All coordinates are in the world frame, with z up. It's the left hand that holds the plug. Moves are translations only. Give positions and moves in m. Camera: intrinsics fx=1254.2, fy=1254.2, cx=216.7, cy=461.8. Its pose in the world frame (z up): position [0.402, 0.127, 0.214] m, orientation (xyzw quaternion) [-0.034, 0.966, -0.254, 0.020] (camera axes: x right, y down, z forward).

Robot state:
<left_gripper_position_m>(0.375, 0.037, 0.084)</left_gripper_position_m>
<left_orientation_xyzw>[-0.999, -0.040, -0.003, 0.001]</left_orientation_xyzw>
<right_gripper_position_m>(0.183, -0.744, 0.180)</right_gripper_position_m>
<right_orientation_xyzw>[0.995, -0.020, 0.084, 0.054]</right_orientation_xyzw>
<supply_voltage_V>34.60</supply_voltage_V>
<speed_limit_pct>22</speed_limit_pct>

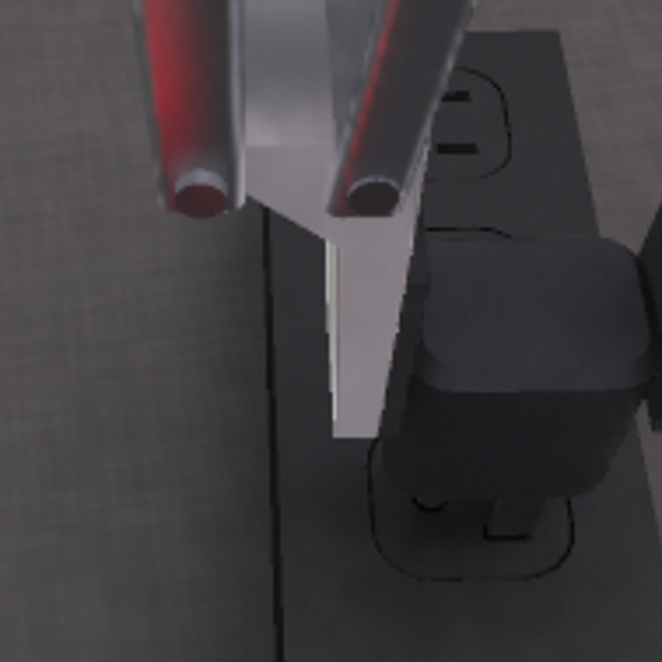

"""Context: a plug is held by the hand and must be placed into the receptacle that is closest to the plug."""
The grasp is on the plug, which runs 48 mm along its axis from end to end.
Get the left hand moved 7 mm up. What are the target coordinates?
(0.375, 0.037, 0.091)
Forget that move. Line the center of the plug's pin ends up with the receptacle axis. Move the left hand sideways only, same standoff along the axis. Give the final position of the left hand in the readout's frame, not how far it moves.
(0.375, 0.037, 0.084)
